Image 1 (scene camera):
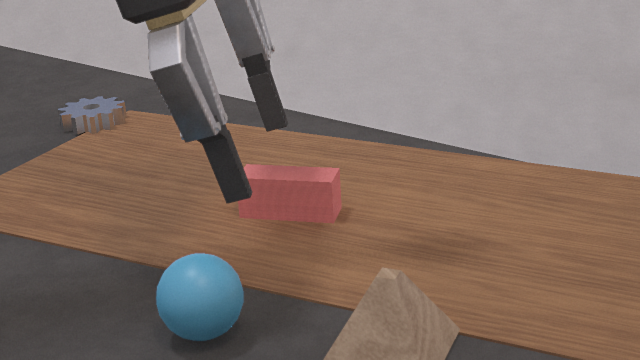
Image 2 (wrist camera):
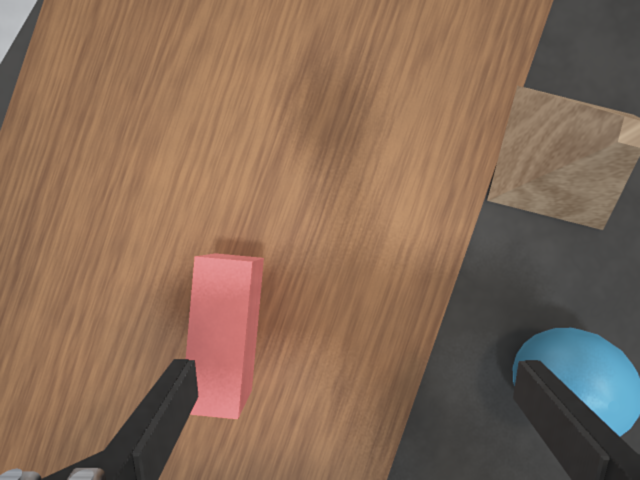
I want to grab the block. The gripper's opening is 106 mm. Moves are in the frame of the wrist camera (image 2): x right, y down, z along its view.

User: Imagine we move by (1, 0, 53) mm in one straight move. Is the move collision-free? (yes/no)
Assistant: no

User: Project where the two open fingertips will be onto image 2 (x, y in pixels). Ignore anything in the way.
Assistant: (234, 336) and (458, 337)

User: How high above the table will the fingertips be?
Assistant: 10 mm
